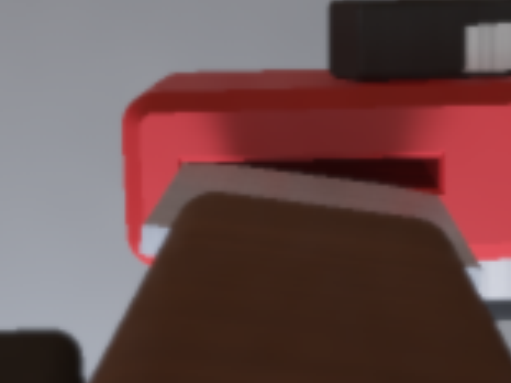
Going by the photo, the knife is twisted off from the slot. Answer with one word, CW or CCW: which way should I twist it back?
CCW
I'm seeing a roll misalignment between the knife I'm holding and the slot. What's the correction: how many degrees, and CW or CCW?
9° CCW
